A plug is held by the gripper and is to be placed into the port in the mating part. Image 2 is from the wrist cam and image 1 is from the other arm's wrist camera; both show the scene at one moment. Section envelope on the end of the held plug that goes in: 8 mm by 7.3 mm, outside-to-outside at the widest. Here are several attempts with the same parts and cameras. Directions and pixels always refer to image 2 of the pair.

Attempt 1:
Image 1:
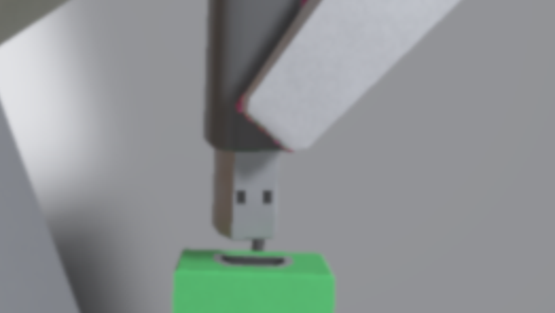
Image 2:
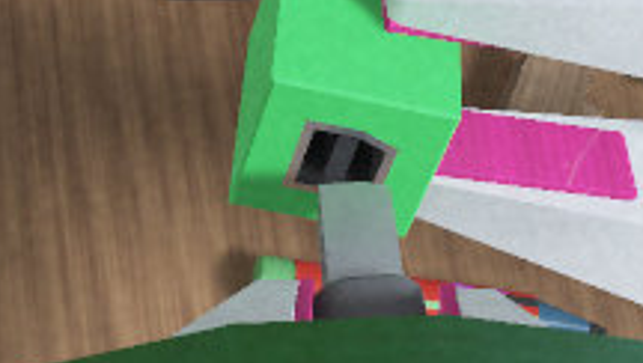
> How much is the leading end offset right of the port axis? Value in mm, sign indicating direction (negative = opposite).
1.4
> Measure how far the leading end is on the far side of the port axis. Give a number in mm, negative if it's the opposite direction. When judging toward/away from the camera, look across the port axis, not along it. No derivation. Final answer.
1.5
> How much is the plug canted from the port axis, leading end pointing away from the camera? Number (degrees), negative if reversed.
-2
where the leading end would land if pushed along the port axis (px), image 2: [354, 173]

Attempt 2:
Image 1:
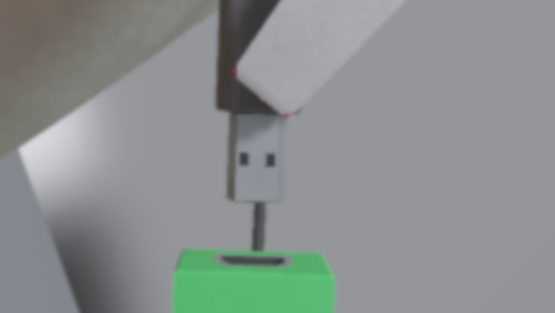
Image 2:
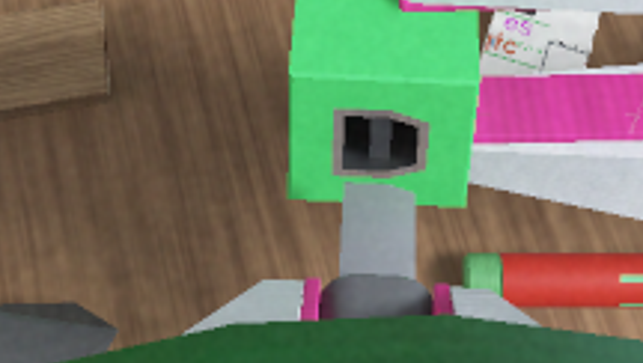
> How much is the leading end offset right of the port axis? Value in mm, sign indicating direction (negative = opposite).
0.0
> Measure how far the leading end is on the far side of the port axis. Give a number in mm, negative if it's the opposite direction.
0.0
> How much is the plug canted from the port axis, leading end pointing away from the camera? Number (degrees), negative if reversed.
0
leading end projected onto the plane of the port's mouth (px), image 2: [380, 144]

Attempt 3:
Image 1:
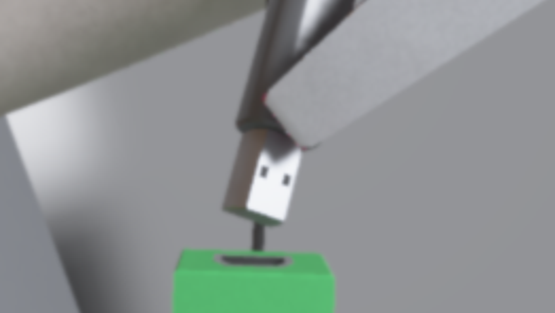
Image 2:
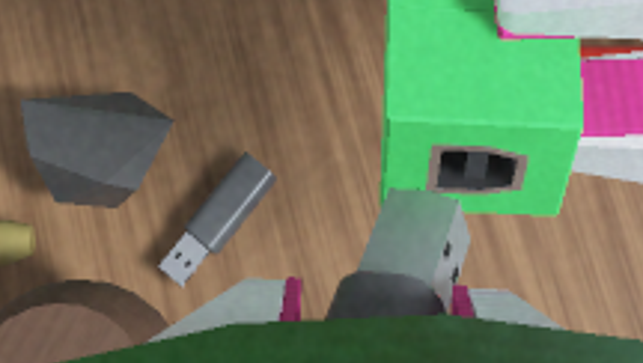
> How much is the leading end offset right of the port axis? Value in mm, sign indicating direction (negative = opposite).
-4.6
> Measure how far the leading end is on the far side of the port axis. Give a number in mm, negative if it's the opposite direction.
-0.5
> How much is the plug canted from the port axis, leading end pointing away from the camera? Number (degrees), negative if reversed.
15
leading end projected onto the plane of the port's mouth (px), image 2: [432, 168]

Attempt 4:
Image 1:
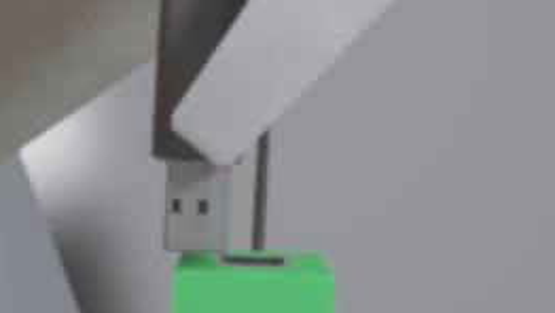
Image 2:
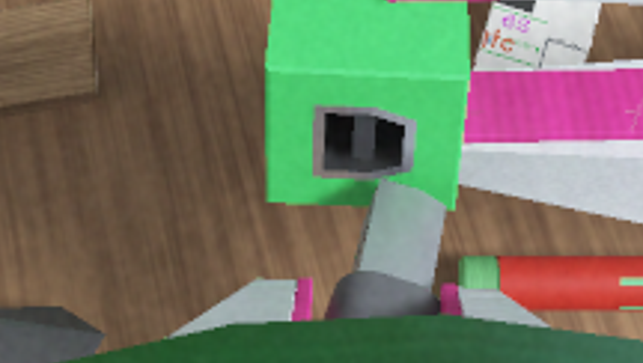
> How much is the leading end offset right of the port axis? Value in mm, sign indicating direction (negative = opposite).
4.4
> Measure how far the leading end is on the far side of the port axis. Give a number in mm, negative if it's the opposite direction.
8.1
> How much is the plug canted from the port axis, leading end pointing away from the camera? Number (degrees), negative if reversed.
0
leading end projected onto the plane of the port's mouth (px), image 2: [405, 197]

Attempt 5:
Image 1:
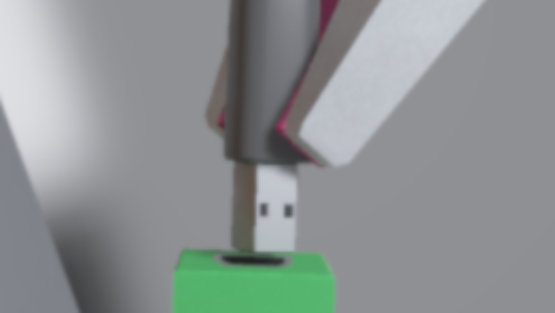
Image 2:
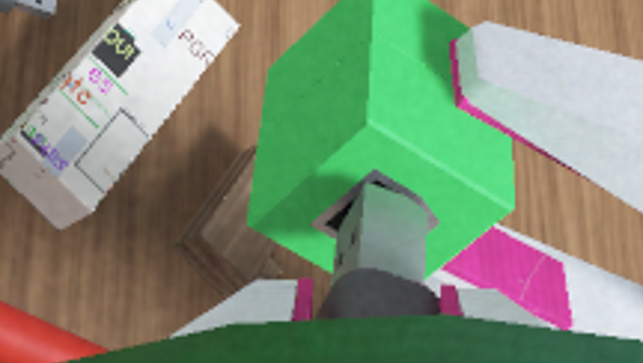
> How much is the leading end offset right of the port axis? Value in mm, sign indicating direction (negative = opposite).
0.4
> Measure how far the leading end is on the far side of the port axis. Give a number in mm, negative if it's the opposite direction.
-1.8
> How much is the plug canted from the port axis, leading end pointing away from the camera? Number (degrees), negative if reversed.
1
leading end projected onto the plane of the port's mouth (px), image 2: [384, 207]

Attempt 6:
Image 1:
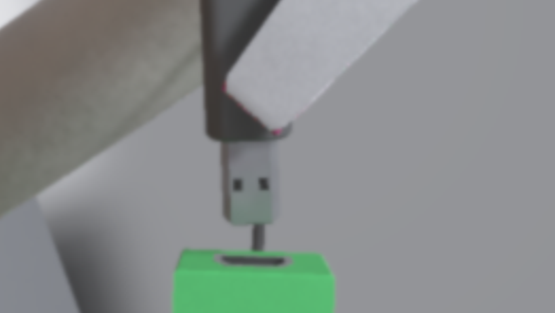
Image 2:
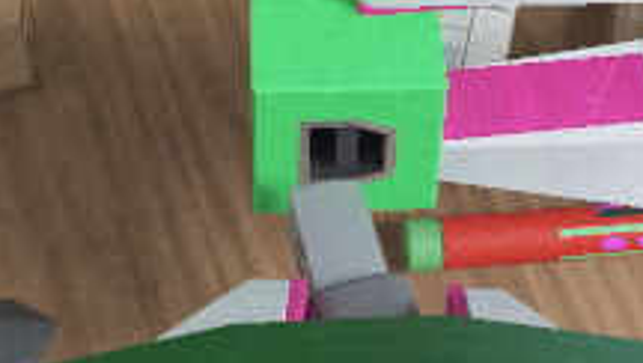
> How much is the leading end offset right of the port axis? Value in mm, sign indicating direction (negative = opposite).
-2.8
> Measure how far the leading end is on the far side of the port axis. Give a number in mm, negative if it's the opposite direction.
0.2
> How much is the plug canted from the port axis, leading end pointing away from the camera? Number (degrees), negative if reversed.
-5
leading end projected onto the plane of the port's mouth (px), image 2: [320, 156]
